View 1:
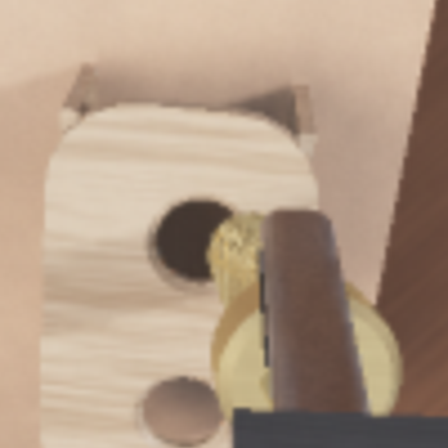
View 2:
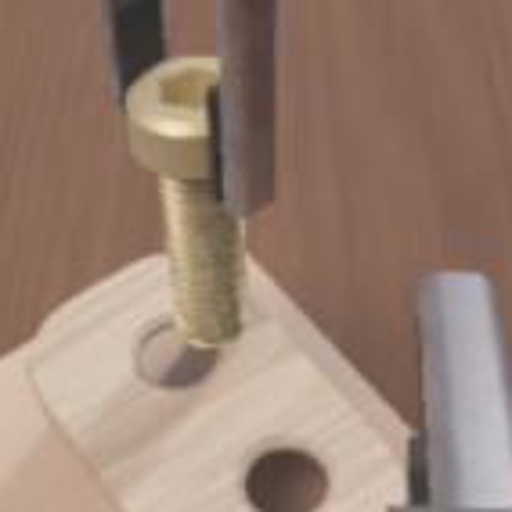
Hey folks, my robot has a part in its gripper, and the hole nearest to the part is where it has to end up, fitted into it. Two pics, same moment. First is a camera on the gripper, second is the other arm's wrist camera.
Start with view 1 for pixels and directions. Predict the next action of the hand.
Swing the part's tail end 7° left and 8° away from the camera, pivoting on its tip. Shift the part 9.2 mm left. Then push it straight in.
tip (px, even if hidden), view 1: [250, 251]
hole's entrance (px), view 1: [200, 245]
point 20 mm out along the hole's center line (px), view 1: [196, 295]
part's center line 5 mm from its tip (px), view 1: [254, 260]
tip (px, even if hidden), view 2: [212, 322]
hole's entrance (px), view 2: [178, 350]
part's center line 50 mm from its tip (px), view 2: [197, 131]
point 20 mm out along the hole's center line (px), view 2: [168, 295]
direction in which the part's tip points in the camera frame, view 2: [-0.02, 0.66, 0.76]
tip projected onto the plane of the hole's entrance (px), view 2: [212, 326]
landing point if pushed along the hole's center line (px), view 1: [250, 248]
